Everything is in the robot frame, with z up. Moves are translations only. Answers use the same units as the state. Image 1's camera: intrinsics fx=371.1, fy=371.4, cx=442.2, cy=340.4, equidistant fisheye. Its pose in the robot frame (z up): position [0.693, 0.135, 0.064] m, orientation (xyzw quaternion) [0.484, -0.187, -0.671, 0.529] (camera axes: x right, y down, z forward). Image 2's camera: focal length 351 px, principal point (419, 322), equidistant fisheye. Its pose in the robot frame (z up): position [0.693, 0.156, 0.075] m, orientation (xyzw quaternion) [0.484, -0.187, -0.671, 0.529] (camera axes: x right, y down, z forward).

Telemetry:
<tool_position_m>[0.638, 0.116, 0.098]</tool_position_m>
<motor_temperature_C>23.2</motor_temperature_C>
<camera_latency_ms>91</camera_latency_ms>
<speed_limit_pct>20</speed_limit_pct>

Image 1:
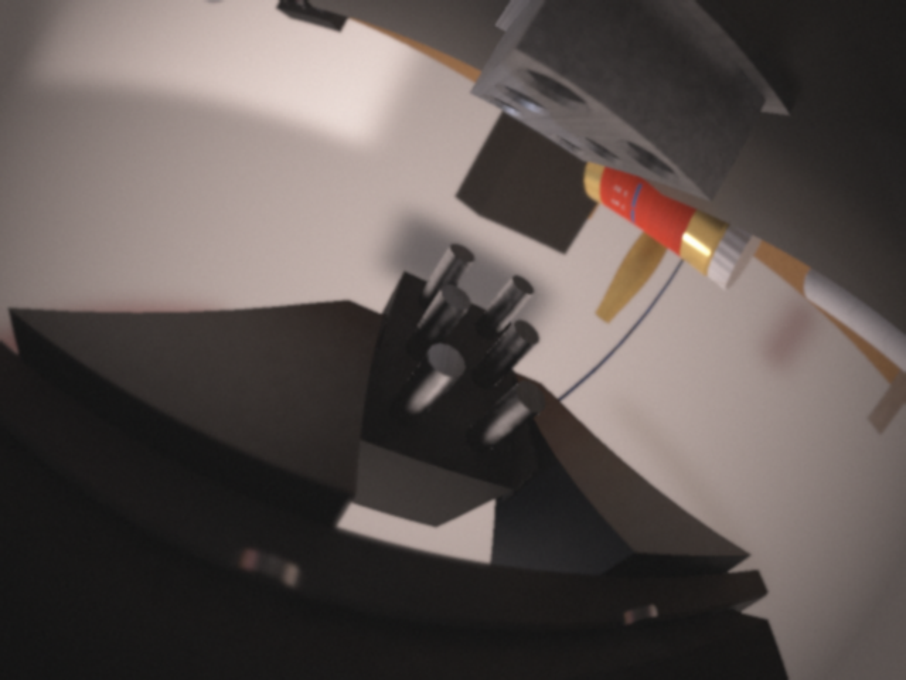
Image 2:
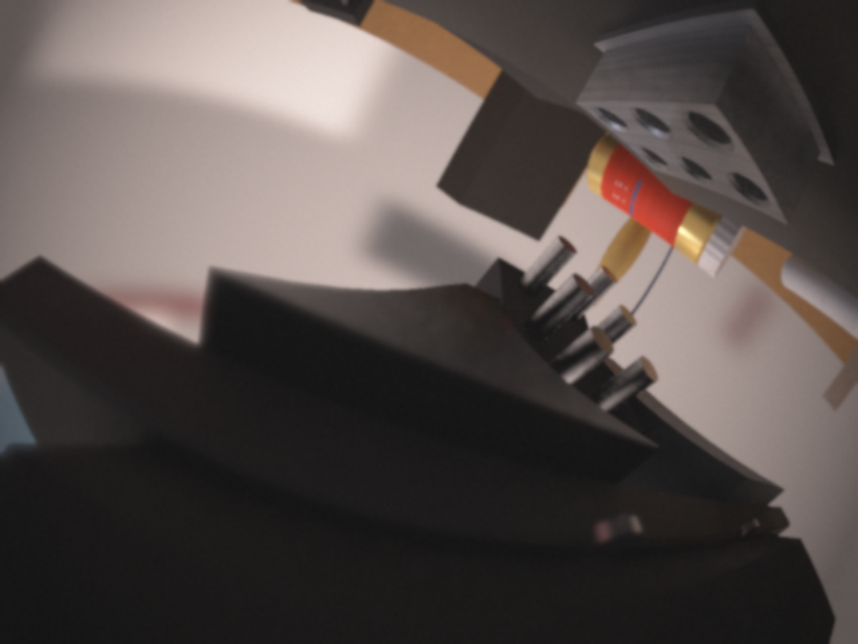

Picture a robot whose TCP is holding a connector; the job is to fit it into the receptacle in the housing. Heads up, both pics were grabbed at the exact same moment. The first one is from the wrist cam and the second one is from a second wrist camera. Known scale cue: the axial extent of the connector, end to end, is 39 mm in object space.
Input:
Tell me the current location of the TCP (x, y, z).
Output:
[0.638, 0.116, 0.098]

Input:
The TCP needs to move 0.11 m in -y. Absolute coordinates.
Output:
[0.638, 0.006, 0.098]
